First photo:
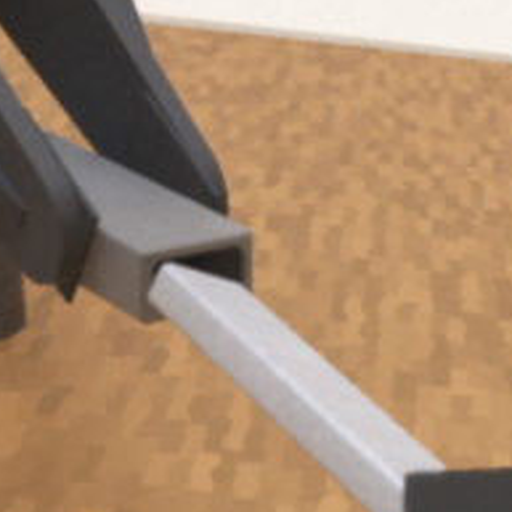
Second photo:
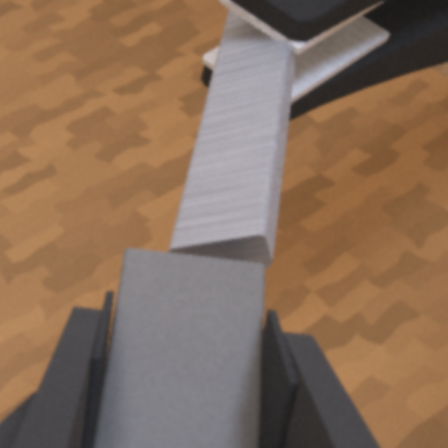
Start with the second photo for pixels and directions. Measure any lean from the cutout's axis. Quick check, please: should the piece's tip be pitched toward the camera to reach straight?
No

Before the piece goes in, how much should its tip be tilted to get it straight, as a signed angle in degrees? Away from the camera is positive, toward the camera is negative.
+8°

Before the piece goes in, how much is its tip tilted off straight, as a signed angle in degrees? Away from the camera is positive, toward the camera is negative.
-8°

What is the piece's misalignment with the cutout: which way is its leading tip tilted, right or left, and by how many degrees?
Left, 4 degrees

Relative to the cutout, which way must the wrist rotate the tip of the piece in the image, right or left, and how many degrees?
Right, 4 degrees

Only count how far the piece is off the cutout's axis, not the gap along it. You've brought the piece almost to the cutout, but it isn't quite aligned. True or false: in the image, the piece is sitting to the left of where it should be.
False

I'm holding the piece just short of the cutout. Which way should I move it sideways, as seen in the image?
Left.
